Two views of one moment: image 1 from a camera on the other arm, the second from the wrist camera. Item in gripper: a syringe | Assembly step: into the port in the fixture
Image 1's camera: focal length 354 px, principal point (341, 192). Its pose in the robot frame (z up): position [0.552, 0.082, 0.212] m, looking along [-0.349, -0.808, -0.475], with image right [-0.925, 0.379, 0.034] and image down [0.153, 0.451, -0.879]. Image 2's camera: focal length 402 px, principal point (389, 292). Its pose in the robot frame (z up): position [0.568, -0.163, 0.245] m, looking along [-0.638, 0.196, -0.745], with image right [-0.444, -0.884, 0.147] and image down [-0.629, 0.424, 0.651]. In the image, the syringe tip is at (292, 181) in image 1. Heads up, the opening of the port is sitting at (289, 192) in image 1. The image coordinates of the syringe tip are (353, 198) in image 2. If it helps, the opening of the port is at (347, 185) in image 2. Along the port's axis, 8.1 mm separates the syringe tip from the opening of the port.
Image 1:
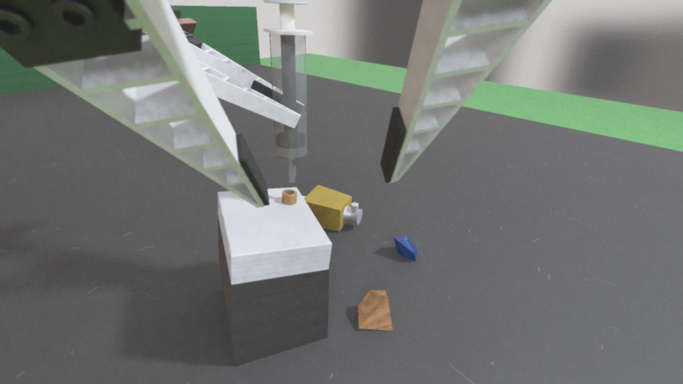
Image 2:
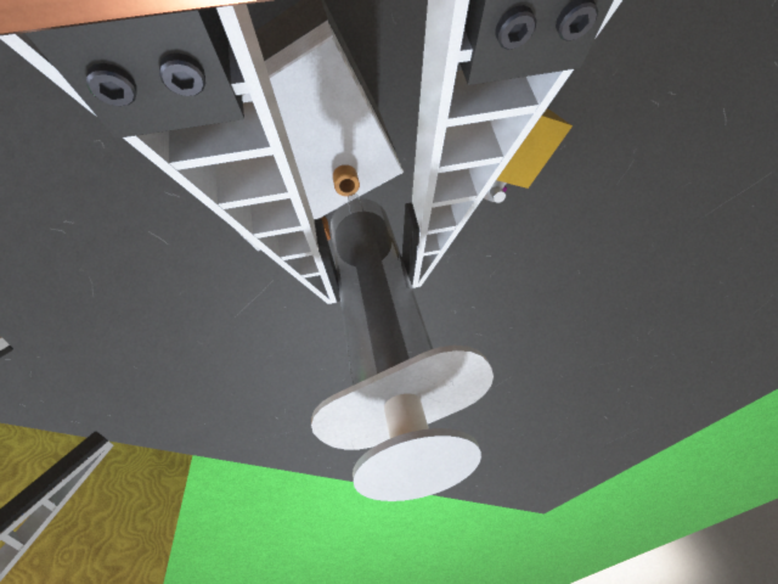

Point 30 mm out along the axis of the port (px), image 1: (292, 152)
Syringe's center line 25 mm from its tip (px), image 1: (291, 147)
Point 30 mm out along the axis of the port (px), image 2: (357, 230)
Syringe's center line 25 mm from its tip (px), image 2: (361, 231)
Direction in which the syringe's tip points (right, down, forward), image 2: [-0.18, -0.65, 0.74]
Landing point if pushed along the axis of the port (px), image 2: (350, 187)
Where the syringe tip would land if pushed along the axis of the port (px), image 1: (291, 191)
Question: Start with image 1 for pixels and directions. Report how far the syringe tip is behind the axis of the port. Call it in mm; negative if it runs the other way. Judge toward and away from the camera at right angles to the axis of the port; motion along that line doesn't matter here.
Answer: +1
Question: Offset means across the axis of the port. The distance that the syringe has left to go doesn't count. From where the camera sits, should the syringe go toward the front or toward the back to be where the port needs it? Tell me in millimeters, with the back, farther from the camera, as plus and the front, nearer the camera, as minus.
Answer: -1 mm
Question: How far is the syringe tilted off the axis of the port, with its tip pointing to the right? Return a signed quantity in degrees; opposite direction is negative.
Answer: +5.4
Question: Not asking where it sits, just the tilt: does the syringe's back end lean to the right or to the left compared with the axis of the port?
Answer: Left
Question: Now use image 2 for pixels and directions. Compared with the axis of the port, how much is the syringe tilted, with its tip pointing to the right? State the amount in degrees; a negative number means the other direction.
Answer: 0.0
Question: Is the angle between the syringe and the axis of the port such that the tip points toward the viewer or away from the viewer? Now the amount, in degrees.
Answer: 5.4° away
